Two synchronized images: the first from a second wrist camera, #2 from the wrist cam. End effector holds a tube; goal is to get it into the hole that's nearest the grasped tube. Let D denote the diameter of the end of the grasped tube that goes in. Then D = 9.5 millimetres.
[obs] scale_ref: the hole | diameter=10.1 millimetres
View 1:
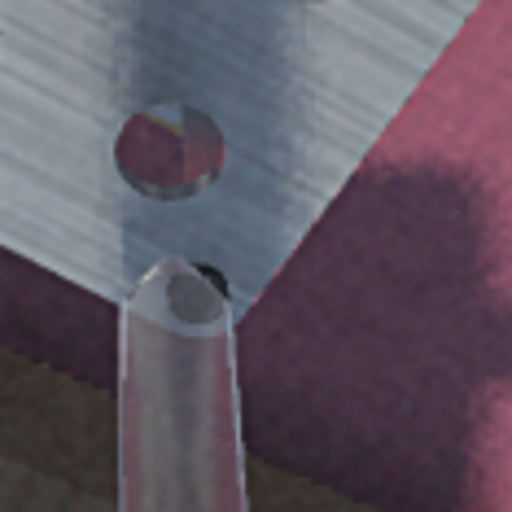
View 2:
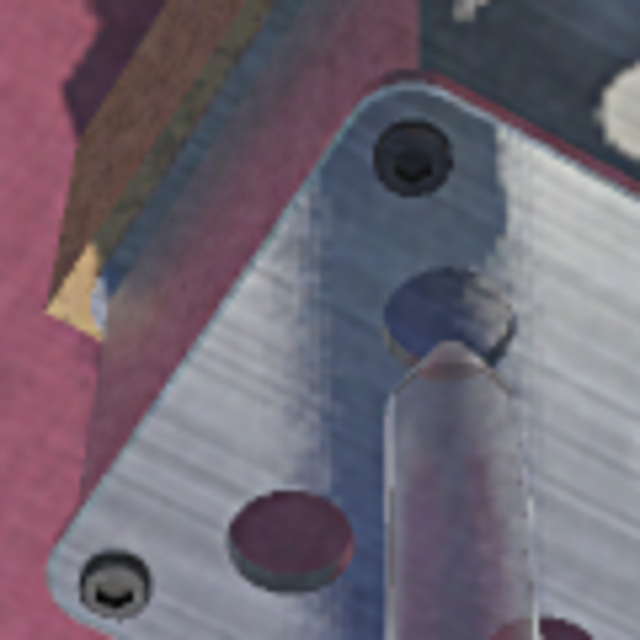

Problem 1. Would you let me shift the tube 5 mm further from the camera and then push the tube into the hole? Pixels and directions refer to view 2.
Yes. It's already straight, so go ahead.
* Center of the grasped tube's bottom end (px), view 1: [173, 266]
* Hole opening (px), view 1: [170, 152]
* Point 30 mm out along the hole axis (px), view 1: [178, 337]
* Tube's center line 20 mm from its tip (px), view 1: [178, 400]
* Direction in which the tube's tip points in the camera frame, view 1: [0.00, -0.47, 0.88]
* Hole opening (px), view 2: [447, 325]
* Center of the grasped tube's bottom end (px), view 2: [451, 354]
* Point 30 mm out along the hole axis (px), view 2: [457, 560]
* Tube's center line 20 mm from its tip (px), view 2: [457, 516]
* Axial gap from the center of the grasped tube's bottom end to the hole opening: 12 mm
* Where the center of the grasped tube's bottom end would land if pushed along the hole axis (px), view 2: [447, 270]
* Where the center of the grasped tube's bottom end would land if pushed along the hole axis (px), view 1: [170, 198]

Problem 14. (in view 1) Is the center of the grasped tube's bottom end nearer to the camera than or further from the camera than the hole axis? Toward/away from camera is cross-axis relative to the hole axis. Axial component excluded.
Further

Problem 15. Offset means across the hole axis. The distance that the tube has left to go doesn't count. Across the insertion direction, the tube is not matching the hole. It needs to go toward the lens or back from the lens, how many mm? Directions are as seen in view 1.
Toward the lens, 5 mm.
